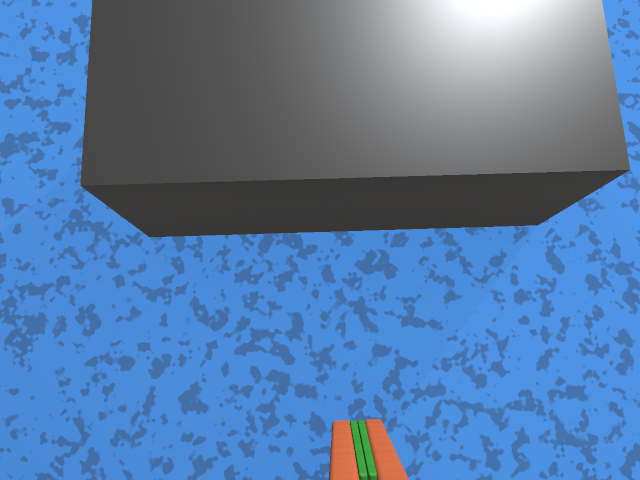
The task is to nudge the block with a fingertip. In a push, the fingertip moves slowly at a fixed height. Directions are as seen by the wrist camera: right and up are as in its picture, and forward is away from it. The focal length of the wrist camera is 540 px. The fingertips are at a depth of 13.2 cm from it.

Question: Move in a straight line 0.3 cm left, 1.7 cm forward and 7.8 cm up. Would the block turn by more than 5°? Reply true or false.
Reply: false
